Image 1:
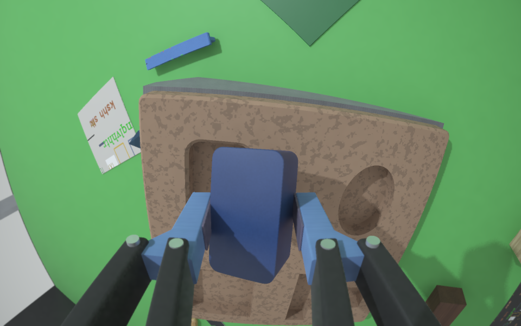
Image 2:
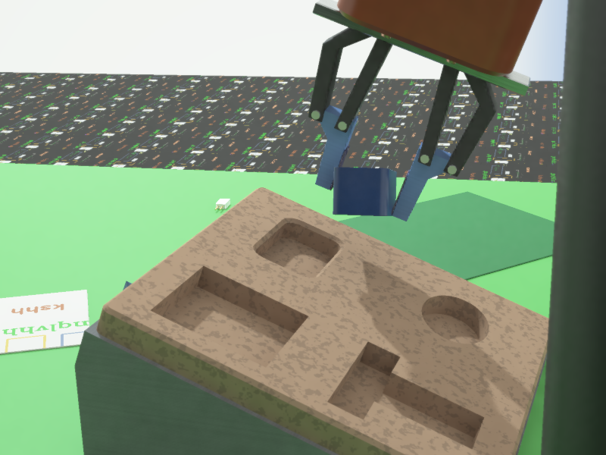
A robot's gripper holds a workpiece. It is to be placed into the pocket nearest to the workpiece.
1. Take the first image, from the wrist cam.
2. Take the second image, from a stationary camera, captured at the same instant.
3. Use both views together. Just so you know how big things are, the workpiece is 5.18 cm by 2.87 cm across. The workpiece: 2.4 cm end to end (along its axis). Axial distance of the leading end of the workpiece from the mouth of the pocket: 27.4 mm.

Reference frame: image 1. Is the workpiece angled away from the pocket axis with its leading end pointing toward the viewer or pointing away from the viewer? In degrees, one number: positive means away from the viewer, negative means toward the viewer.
18
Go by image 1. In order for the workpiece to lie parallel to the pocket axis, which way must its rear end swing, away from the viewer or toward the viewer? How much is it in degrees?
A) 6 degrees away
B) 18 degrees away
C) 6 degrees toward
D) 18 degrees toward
B
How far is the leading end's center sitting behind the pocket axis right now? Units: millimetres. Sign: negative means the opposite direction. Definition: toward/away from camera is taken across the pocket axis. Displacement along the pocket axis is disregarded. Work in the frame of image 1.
-12
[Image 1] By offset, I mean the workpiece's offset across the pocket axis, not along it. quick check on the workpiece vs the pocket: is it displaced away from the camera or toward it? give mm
toward the camera, 12 mm
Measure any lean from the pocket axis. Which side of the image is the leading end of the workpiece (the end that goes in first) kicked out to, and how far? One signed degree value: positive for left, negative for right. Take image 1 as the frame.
-24°
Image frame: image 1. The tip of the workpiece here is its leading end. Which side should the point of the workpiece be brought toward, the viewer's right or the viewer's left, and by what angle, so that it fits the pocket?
The viewer's left, 24°
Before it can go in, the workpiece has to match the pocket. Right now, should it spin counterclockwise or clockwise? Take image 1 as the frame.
clockwise
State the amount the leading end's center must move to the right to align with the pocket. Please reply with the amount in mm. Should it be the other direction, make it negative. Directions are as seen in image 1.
-24
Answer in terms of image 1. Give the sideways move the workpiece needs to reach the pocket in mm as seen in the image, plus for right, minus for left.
-24 mm
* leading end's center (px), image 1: x=264, y=205
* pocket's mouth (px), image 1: x=217, y=192
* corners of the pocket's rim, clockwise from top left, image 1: x=188, y=141, x=252, y=147, x=244, y=234, x=190, y=228
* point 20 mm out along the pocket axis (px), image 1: x=212, y=211
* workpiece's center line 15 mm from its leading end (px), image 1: x=251, y=212
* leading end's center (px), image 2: x=365, y=215
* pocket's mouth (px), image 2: x=300, y=246
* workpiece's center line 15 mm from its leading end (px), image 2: x=365, y=187
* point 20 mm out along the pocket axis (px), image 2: x=312, y=214
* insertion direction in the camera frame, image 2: [-0.31, 0.86, 0.41]
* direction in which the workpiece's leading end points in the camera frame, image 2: [-0.03, 1.00, 0.02]
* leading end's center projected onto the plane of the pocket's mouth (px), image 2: x=348, y=258
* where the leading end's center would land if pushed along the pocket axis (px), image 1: x=263, y=178
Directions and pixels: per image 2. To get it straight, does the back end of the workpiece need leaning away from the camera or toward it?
Toward the camera
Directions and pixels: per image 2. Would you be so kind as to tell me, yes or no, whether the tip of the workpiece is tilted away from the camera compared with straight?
No
